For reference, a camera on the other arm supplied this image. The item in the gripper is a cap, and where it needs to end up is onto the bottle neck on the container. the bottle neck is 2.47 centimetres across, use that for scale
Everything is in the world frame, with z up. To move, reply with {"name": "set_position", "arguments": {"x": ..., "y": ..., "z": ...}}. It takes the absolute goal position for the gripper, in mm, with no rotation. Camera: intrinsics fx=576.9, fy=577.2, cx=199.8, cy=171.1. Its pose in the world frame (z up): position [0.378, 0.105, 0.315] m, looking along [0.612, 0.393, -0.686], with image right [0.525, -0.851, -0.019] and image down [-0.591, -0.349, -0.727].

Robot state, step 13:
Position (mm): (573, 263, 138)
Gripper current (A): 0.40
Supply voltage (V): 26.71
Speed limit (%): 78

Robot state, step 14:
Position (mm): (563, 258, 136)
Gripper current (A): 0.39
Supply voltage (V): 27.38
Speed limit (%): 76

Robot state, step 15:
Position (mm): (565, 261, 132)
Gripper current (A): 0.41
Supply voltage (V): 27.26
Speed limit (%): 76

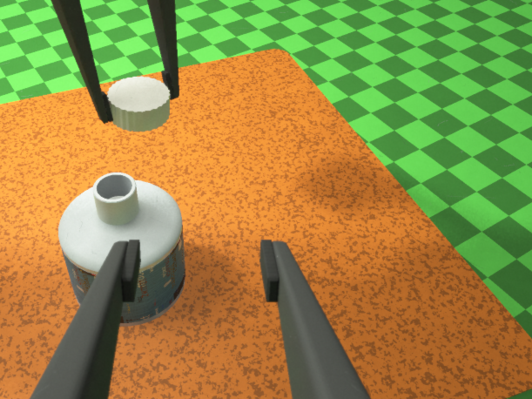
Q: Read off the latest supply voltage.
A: 27.26 V
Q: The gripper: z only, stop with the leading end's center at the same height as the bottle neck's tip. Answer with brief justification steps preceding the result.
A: Now at (565, 261, 132)
Move by (0, 0, -43)
x: 565 + 0 = 565
y: 261 + 0 = 261
z: 132 - 43 = 89
Answer: {"name": "set_position", "arguments": {"x": 565, "y": 261, "z": 89}}
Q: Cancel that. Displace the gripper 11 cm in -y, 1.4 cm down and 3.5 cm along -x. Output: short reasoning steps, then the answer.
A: Now at (565, 261, 132)
Move by (-35, -110, -14)
x: 565 - 35 = 530
y: 261 - 110 = 151
z: 132 - 14 = 118
Answer: {"name": "set_position", "arguments": {"x": 530, "y": 151, "z": 118}}
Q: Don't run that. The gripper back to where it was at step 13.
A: {"name": "set_position", "arguments": {"x": 573, "y": 263, "z": 138}}
